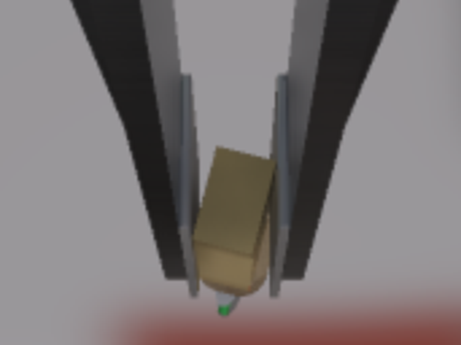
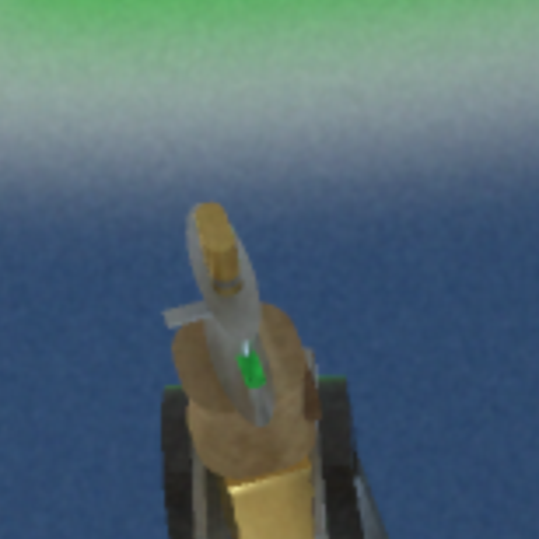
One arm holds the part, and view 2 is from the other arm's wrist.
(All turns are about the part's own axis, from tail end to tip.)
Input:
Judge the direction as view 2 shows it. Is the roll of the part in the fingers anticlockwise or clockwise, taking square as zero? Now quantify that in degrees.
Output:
anticlockwise, 14°
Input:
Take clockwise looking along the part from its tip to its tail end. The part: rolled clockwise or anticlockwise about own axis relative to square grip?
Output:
anticlockwise
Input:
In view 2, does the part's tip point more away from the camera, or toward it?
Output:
toward
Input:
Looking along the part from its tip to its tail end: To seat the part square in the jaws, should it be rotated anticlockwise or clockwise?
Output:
clockwise
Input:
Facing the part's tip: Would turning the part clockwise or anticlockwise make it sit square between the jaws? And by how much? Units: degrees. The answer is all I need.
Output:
clockwise, 14°
